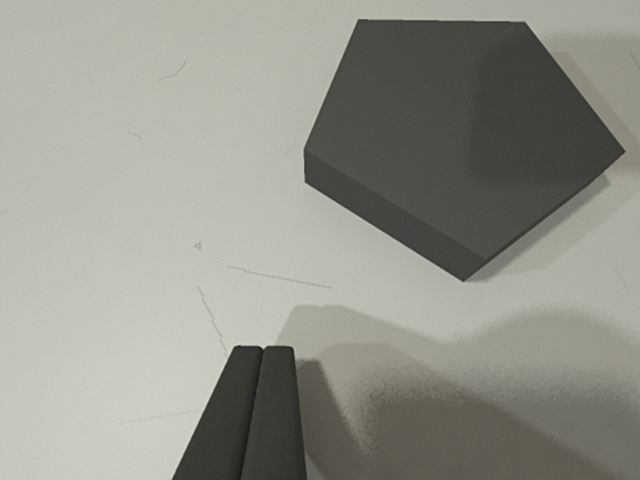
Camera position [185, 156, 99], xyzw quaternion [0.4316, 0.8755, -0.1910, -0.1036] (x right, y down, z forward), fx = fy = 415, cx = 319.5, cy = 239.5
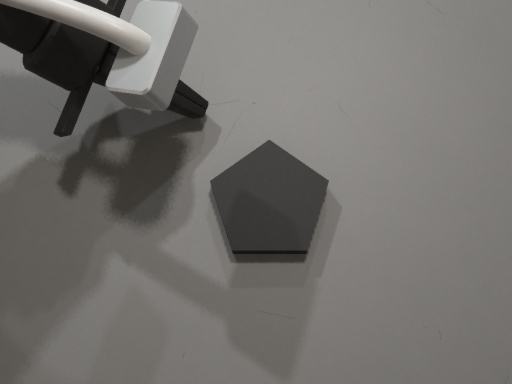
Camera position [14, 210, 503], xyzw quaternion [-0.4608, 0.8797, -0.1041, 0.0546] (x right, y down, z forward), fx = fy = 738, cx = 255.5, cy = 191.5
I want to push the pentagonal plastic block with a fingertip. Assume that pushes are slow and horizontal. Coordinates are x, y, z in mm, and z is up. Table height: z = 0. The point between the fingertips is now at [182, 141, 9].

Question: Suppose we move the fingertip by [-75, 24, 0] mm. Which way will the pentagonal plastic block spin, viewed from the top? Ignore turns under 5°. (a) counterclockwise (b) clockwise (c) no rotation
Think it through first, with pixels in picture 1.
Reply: The push goes from [265, 369] to [526, 188].
In picture 1, it goes mostly right.
The center of mass is at [449, 128].
The push's line passes below the center of mass.
Pushing right, below the center of mass, turns it counterclockwise.
Answer: a
